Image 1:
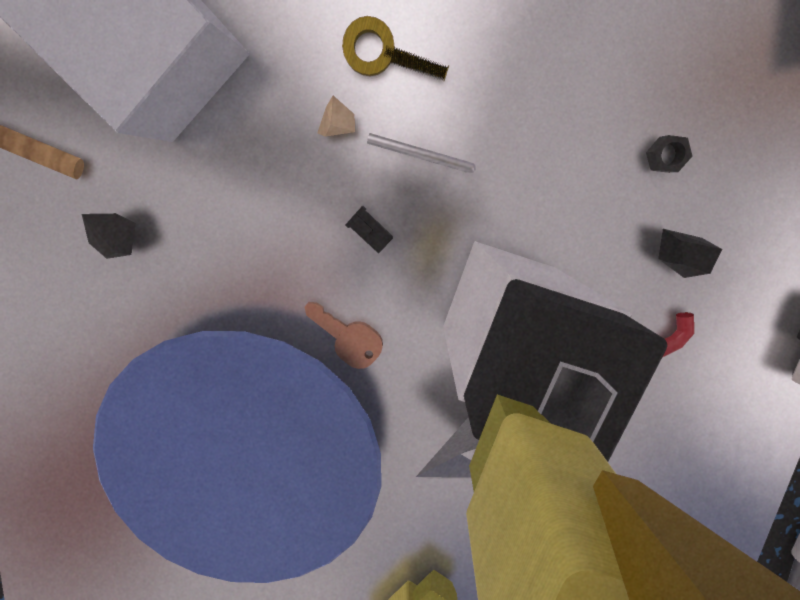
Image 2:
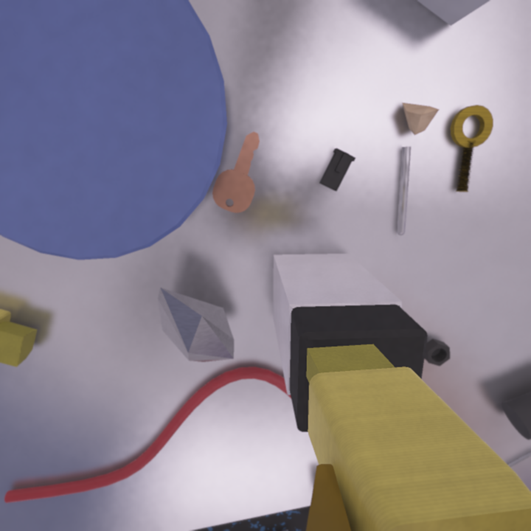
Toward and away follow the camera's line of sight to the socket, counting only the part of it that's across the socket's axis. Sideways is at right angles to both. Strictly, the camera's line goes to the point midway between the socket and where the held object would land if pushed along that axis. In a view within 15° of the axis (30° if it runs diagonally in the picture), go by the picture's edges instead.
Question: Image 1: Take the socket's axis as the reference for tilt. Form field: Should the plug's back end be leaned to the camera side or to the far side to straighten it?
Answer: The back end should be leaned 4.6° to the far side.
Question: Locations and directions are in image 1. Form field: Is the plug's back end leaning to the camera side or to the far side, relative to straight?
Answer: The back end leans 4.6° to the camera side.
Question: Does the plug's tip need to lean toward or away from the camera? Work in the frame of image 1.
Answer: It needs to lean toward the camera.
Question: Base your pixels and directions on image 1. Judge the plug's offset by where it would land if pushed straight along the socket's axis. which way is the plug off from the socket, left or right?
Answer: left
